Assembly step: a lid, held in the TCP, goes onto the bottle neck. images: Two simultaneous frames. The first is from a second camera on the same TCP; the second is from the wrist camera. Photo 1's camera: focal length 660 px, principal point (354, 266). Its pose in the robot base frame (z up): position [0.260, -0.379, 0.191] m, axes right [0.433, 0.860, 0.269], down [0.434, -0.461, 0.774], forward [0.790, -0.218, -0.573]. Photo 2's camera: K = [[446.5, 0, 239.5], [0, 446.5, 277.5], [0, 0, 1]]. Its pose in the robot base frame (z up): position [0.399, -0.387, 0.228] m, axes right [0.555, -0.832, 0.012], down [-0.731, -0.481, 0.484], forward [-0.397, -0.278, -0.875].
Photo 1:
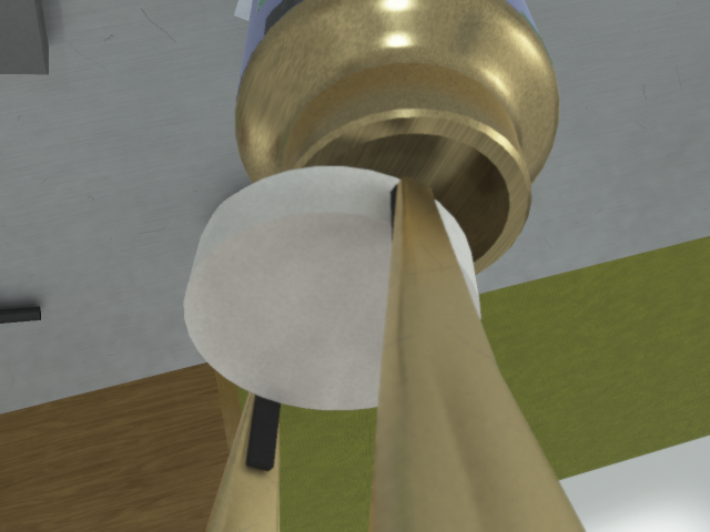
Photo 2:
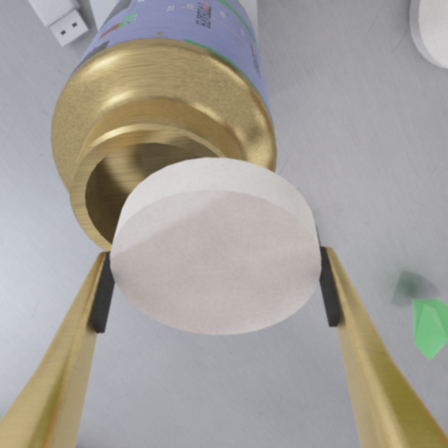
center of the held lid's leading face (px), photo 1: (334, 278)
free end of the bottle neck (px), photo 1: (406, 218)
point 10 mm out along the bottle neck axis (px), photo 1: (410, 258)
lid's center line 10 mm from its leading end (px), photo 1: (332, 318)
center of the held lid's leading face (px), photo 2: (218, 241)
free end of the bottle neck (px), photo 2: (159, 209)
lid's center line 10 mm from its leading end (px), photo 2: (216, 269)
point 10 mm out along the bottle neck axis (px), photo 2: (155, 233)
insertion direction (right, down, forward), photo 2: [-0.04, -0.70, 0.72]
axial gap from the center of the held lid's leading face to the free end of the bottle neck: 5.3 mm
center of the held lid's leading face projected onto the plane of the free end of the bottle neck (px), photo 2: (217, 228)
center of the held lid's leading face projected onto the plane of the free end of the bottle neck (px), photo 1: (334, 257)
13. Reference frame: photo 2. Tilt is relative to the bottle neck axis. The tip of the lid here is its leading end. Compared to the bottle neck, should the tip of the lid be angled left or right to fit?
Left.
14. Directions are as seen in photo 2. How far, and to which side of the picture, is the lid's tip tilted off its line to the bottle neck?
2° to the right
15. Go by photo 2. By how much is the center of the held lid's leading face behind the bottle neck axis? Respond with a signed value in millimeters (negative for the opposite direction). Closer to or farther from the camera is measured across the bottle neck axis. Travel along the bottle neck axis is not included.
4.8
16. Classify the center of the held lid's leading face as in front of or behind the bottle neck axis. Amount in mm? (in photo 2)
behind, 4.8 mm
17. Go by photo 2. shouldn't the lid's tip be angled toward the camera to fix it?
no
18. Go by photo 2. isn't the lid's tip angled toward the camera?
yes
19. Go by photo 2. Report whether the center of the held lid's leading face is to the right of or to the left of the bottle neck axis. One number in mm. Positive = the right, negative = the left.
15.8
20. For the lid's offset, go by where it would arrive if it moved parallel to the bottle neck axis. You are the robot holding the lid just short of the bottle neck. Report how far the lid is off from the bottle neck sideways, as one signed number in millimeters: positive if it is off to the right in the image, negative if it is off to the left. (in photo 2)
+15.8 mm
